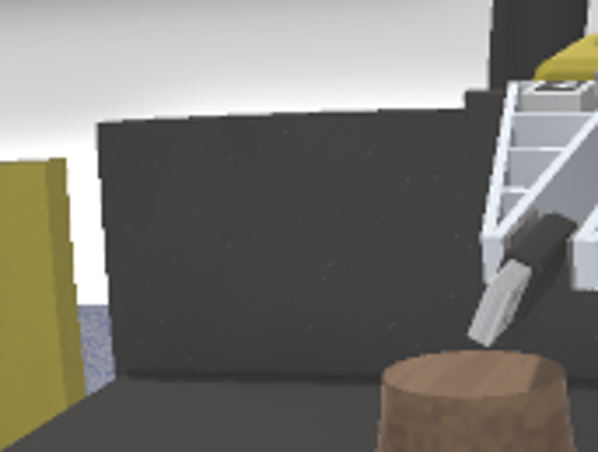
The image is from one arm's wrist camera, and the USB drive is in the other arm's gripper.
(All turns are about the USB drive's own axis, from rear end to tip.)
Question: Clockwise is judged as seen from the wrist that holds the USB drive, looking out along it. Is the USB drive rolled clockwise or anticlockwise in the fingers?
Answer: anticlockwise

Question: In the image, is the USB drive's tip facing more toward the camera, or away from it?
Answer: toward

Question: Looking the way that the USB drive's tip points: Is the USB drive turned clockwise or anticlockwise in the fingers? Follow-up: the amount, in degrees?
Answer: 26° anticlockwise
